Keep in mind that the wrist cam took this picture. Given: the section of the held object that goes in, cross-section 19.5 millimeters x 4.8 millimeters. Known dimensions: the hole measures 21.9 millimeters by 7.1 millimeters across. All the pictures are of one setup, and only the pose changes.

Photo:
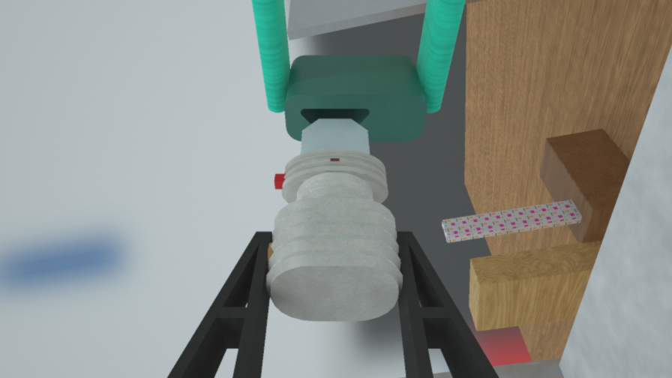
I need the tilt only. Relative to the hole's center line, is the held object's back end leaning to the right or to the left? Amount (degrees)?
0°

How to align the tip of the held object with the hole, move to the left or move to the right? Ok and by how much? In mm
0 mm

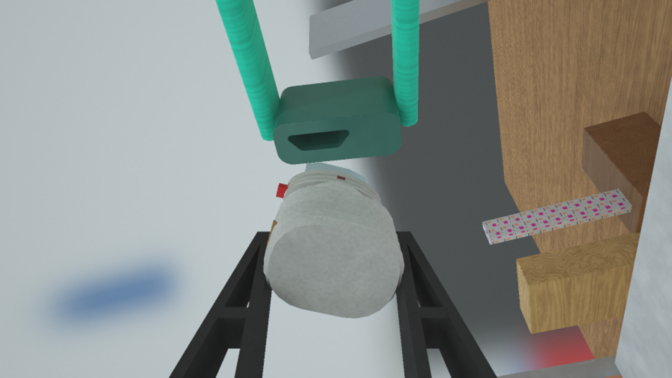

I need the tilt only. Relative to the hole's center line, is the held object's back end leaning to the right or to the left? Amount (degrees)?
0°

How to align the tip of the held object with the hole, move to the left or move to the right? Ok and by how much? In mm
6 mm left
